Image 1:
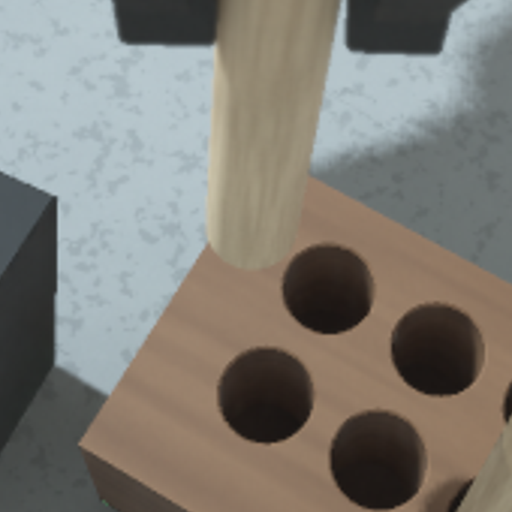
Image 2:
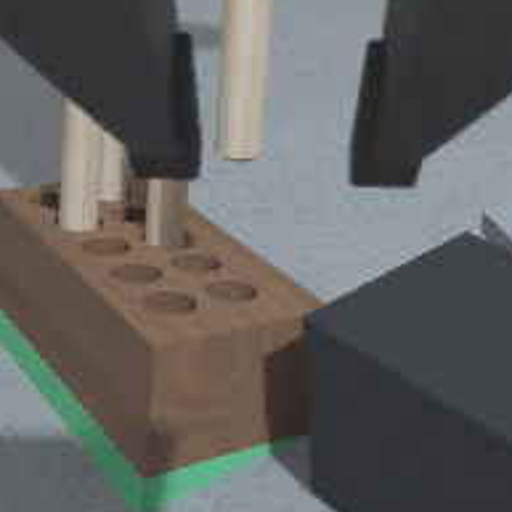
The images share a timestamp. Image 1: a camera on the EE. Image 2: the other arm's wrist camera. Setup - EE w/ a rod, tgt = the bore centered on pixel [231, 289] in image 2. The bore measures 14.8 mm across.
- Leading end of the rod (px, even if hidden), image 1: (251, 229)
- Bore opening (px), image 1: (266, 394)
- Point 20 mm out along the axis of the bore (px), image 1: (268, 357)
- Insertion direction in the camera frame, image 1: [-0.03, 0.49, 0.87]
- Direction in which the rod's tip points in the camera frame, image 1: [-0.08, 0.50, 0.86]
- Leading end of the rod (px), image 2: (237, 156)
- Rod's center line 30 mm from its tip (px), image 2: (244, 44)
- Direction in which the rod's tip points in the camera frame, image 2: [-0.07, 0.95, 0.30]
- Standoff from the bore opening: 43.3 mm
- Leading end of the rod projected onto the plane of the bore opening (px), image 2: (221, 305)
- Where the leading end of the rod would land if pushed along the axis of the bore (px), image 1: (250, 329)
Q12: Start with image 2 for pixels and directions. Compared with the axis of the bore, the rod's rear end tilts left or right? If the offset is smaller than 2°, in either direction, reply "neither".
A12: Left
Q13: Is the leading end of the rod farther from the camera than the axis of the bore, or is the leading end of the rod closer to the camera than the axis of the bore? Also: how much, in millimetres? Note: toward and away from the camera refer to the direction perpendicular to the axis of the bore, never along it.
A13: Closer, 10.5 mm
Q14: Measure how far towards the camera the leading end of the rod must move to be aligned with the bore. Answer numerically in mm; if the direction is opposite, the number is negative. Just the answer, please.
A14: -10.5
